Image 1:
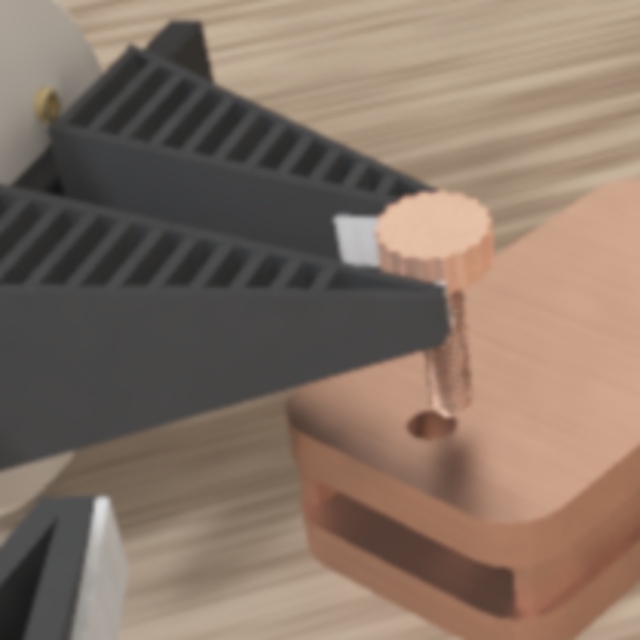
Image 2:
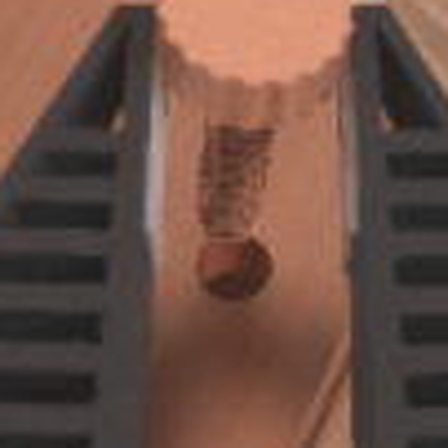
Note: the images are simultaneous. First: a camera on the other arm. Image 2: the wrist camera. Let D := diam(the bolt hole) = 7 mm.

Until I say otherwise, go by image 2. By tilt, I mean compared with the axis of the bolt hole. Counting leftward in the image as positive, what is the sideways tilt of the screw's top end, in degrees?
-5°
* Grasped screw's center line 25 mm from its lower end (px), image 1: [435, 250]
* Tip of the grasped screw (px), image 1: [451, 402]
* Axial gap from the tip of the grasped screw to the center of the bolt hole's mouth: 4 mm
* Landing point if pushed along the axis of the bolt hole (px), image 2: [227, 238]
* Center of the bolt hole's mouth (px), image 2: [234, 266]
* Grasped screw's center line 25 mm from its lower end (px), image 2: [251, 40]
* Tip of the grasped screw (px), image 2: [226, 218]
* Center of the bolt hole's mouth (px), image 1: [432, 424]
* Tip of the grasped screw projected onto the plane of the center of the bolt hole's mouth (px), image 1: [454, 424]
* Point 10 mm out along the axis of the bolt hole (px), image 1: [425, 363]

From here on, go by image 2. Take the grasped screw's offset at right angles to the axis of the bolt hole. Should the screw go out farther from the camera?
No

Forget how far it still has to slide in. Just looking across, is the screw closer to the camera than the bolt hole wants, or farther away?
farther away
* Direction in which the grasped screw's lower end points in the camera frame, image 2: [-0.08, 0.65, 0.75]
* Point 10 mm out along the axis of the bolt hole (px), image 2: [233, 209]

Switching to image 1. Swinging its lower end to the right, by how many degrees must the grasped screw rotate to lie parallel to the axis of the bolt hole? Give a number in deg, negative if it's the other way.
0
